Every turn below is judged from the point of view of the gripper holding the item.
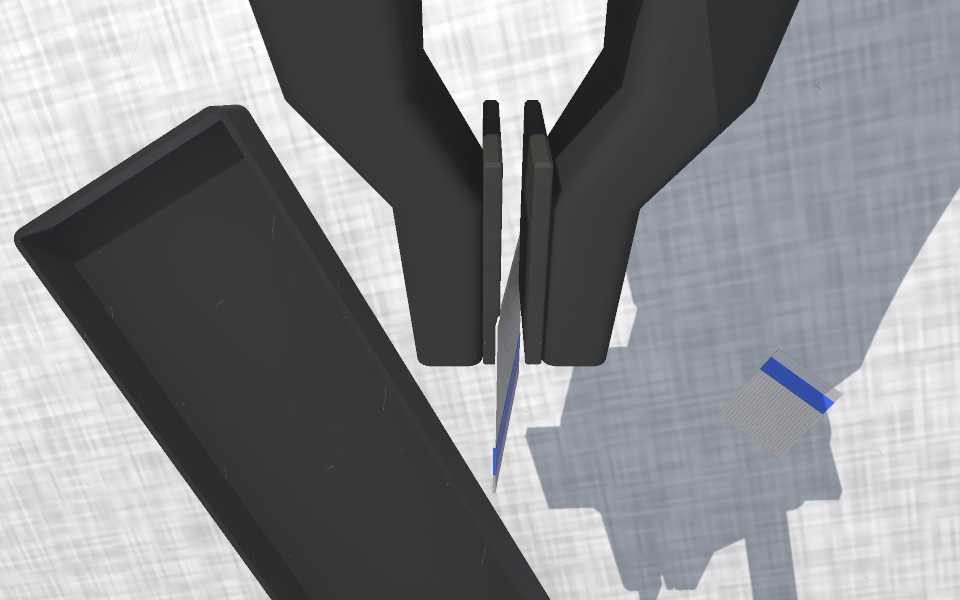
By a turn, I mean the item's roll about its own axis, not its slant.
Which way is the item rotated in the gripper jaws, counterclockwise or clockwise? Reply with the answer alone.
clockwise
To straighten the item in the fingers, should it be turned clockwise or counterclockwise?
counterclockwise
